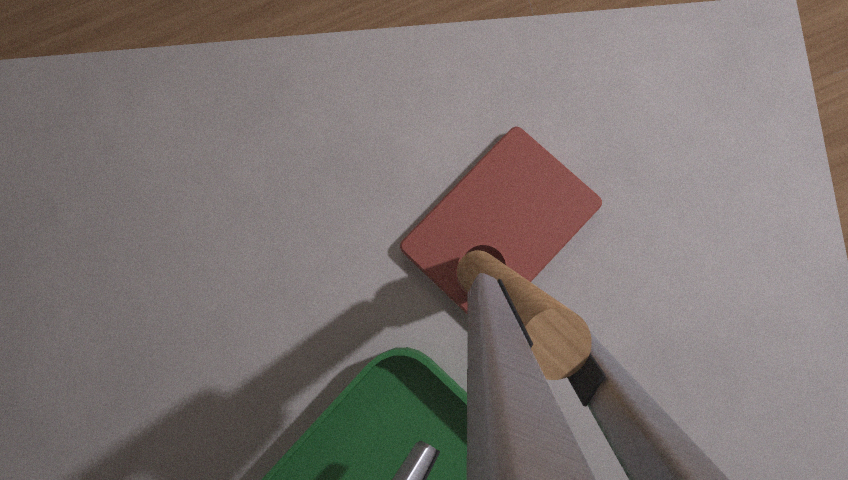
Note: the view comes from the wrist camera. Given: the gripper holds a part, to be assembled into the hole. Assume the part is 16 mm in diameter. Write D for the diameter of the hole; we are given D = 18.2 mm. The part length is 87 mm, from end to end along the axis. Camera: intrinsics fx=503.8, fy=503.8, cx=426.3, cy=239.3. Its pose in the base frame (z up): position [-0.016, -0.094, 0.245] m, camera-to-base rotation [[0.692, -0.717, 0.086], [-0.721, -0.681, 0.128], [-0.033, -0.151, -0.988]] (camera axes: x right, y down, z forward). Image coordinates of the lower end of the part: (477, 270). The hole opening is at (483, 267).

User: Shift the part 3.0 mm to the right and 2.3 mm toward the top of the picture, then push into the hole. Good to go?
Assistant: No. Swing the part's rear end 7.2° to the left and 15.6° toward the top of the picture, pivoting on its tip. Then make that move, and guide it straight in.

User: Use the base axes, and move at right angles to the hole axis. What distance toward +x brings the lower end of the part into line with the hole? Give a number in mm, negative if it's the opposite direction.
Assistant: 3.7

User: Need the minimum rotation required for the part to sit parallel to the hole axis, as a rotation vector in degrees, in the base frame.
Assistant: [-16, 6, 0]

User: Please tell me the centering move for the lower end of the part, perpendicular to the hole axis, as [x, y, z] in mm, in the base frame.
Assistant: [3.7, -0.6, 0.0]
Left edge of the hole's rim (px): (460, 267)
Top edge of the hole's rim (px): (483, 244)
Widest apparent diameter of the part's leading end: 41 px
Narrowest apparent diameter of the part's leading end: 40 px
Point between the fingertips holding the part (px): (520, 303)
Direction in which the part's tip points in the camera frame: [-0.09, -0.12, 0.99]
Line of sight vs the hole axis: 7.2°

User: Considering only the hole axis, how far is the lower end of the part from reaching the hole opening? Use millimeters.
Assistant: Can't tell exactly when looking along the axis: roughly 2 to 24 mm. A side view would help.
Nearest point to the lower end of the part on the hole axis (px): (485, 265)
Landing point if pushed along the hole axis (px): (476, 272)
